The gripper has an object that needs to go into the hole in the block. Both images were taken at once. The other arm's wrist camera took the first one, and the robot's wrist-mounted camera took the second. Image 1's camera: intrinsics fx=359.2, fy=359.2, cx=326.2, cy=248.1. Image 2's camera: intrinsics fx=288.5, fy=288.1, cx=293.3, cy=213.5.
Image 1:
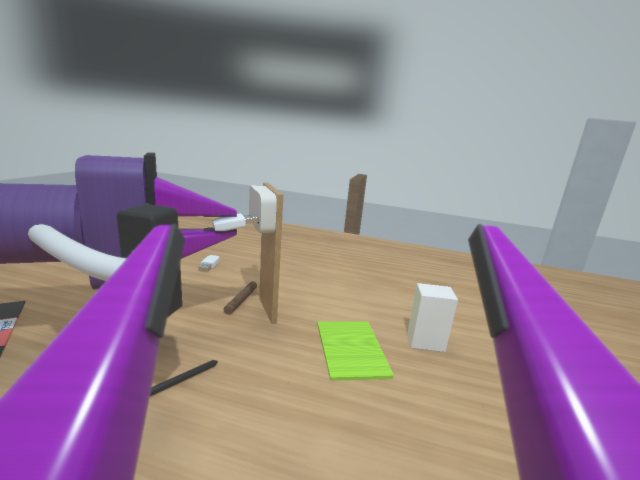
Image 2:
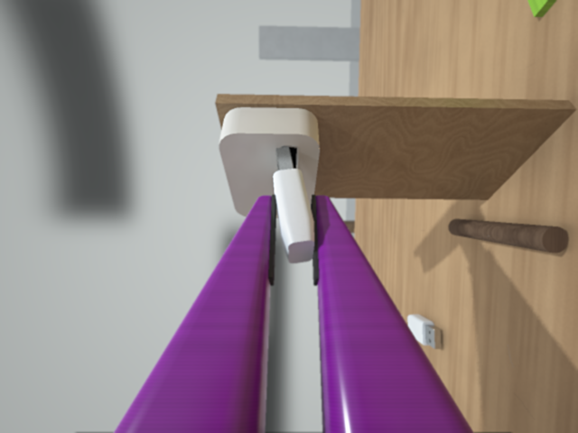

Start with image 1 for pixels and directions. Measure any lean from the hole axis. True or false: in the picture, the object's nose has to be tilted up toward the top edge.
False

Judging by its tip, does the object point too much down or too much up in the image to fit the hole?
up

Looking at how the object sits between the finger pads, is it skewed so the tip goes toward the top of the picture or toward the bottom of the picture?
Up

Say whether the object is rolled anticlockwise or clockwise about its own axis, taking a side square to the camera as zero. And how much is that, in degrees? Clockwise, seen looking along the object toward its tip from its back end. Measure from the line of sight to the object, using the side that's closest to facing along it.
Hard to tell from this view: probably between 31° clockwise and 3° anticlockwise. A closer look or another angle would help.

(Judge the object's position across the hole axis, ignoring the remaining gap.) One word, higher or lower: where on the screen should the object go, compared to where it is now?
lower

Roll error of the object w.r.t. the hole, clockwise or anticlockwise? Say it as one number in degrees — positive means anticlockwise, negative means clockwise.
1

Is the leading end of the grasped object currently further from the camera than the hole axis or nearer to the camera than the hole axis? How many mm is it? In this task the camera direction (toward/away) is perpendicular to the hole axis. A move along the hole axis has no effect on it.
Nearer, 1 mm

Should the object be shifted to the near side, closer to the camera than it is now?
No
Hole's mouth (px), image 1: [257, 220]
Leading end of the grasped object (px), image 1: [257, 217]
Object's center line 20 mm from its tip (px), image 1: [234, 221]
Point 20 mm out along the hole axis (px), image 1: [234, 220]
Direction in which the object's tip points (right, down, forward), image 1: [0.91, -0.21, 0.36]
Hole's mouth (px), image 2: [289, 160]
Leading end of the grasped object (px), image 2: [282, 160]
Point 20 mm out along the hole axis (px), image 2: [289, 206]
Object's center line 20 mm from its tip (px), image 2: [291, 204]
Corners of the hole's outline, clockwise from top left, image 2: [282, 146], [297, 147], [296, 171], [283, 171]
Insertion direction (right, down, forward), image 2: [0.00, -0.83, 0.55]
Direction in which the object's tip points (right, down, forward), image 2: [-0.16, -0.80, 0.58]
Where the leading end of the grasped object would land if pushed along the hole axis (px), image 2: [282, 158]
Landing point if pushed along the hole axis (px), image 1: [257, 217]

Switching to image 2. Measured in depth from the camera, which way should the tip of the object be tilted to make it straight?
Toward the camera

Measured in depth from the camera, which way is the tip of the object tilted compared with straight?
Away from the camera
